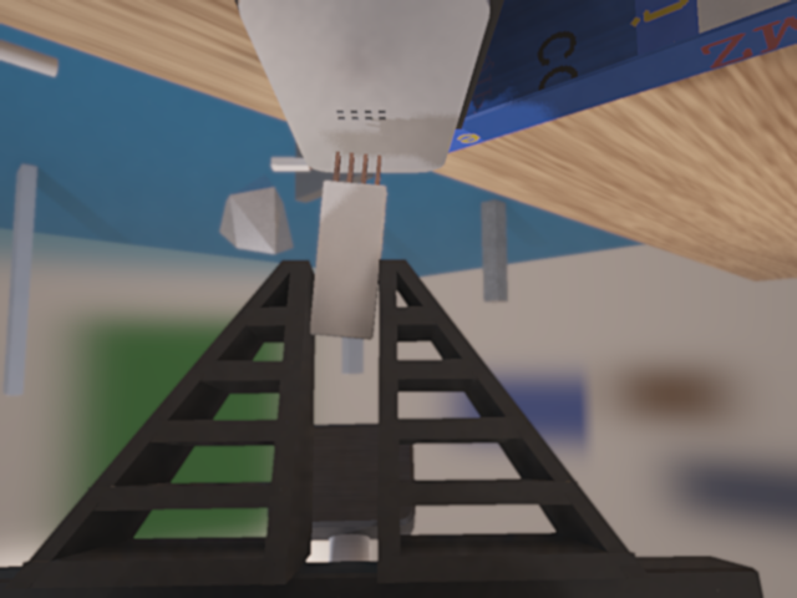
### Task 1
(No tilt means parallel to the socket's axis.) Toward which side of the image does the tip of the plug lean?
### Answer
Right

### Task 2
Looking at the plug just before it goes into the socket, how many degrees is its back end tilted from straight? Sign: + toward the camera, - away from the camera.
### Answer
-5°
